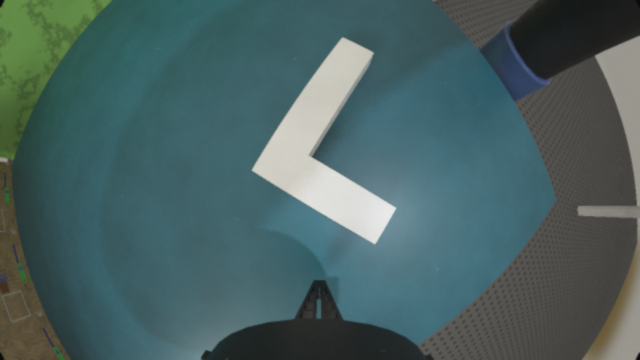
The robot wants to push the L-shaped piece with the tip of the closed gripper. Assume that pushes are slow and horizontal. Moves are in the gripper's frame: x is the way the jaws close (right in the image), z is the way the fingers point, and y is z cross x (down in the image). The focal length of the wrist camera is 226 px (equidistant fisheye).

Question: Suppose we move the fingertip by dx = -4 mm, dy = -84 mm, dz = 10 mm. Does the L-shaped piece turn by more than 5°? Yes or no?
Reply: No
